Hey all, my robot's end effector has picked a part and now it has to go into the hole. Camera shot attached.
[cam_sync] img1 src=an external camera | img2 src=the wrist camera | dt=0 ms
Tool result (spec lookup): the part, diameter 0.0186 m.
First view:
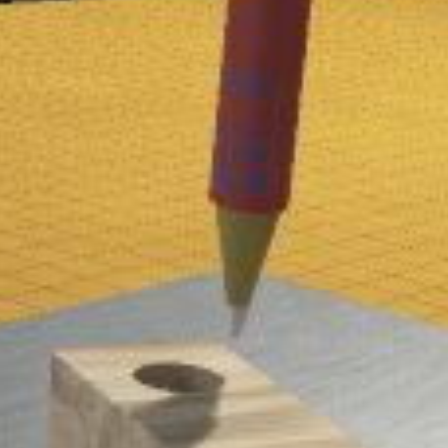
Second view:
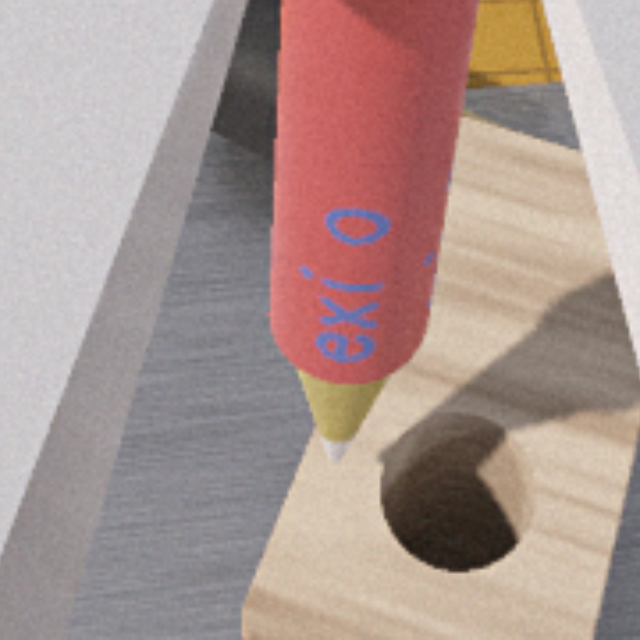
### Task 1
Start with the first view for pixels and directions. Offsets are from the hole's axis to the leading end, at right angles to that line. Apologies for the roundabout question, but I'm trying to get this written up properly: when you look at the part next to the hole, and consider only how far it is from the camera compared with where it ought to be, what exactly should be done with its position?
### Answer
Move it closer to the camera
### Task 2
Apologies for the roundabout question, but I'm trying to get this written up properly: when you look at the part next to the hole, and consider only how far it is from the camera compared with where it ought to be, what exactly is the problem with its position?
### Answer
It's too far from the camera
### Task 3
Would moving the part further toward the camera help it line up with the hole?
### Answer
Yes
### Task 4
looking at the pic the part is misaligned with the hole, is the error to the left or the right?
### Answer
to the right
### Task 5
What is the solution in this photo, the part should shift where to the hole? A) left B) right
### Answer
A
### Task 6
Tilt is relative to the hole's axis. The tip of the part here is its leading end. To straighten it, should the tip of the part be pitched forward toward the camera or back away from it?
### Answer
The tip should be pitched forward toward the camera.
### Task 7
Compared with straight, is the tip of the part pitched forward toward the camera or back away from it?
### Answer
The tip is pitched back away from the camera.
